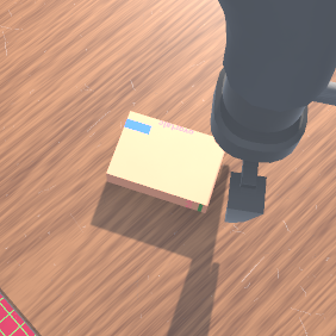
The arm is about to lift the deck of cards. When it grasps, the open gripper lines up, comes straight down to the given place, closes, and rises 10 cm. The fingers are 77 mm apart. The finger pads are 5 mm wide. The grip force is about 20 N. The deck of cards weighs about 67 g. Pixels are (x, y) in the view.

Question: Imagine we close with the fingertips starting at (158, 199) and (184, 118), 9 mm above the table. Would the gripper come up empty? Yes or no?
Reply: No
